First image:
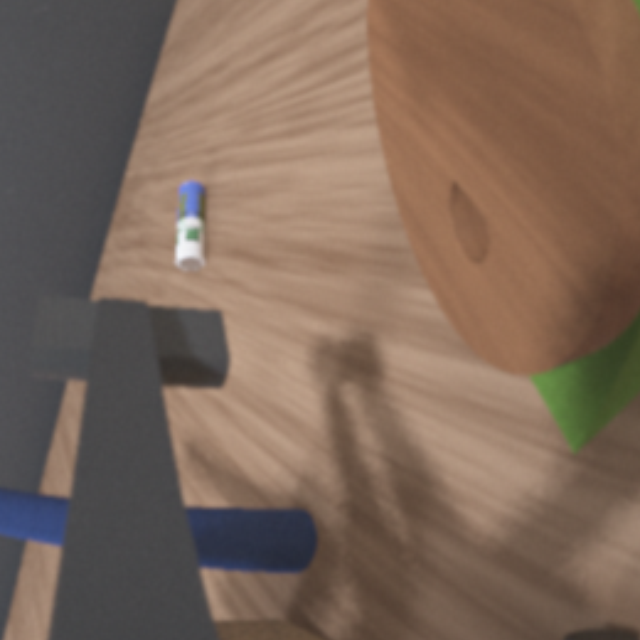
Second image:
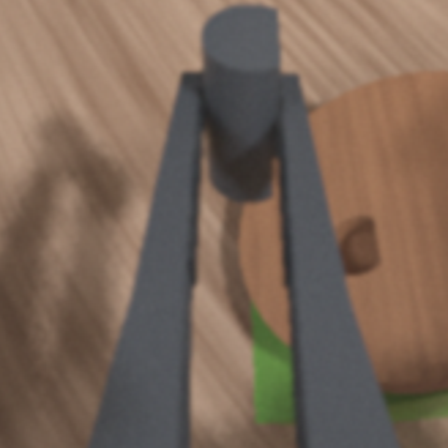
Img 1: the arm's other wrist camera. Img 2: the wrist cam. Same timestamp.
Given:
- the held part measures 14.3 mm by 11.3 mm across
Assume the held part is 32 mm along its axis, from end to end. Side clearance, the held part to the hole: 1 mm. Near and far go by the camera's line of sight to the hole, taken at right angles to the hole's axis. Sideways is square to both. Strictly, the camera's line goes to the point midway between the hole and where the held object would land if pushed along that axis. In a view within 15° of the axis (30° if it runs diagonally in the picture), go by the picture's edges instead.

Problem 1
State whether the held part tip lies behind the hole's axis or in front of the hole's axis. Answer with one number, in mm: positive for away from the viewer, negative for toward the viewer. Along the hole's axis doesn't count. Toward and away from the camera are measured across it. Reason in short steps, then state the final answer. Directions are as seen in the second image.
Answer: The second image: tip at [248, 170], hole at [356, 244]
The first image: tip at [221, 349], hole at [467, 221]
Let g be the gap along the axis, d the offset away from the second image's camera, and s the offset to the right in the second image
s ≈ -10.7 mm
In the second image it looks 20.4 mm out along the axis: 0.49 g + 0.87 d + 0.06 s = 20.4
In the first image it looks 45.5 mm out along the axis: 0.9 g + 0.4 d - 0.15 s = 45.5
Solving: g = 50.7 mm, d = -4.4 mm
So: -4.4
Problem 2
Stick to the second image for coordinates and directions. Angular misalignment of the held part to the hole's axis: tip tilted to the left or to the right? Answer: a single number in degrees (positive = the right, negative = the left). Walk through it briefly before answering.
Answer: Tip at [248, 170]
30 mm back along its center line: [250, 46]
If it were straight, that would be at [175, 58]
The difference has a component of 71.3 px to the right
At about 6.9 px/mm, that's 71.3 / 6.9 = 10.3 mm
Its back end leans asin(10.3 / 30) = 20° that way, so its tip points to the left
So: -20
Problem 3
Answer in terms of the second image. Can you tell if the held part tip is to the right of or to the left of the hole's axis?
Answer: Left
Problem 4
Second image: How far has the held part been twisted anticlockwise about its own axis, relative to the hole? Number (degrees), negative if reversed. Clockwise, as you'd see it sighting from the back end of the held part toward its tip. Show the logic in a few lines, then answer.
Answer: Across its tip, its midline runs from [216, 169] to [280, 170]
Matched to the hole, that would run from [216, 169] to [280, 170]
So it's rolled about 0°
So: 0
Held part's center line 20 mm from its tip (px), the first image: [107, 341]
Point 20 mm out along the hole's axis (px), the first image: [371, 247]
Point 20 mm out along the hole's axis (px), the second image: [334, 206]
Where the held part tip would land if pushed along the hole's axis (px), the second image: [325, 280]
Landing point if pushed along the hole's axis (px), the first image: [481, 280]
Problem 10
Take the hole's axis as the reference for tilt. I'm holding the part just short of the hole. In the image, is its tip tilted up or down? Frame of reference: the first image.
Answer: Down
